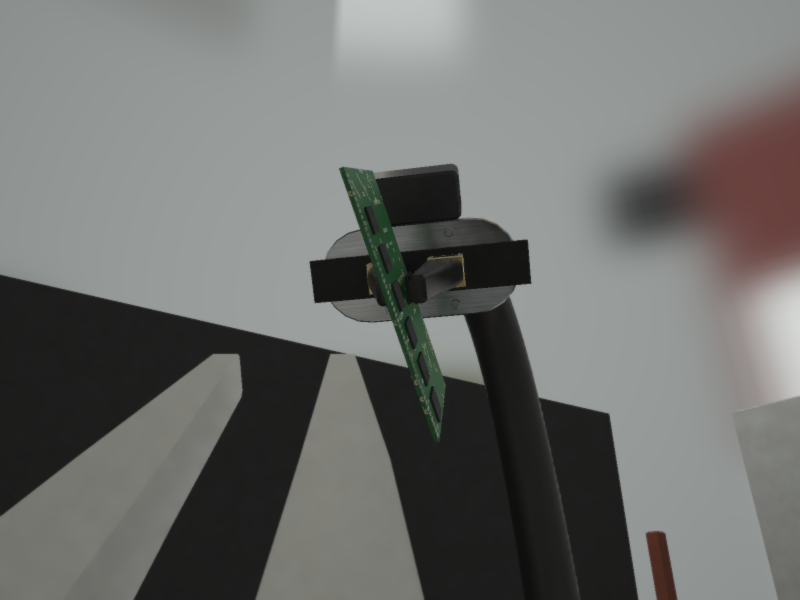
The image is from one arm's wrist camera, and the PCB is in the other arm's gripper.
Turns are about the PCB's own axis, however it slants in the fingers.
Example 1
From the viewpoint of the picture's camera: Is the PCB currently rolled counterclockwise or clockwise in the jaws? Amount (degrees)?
Counterclockwise, 13°
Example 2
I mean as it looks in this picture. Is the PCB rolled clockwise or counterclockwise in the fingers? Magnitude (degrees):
Counterclockwise, 13°
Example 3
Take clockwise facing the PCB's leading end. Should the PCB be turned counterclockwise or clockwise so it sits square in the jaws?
Clockwise
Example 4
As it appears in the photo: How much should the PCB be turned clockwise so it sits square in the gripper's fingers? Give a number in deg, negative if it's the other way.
+13
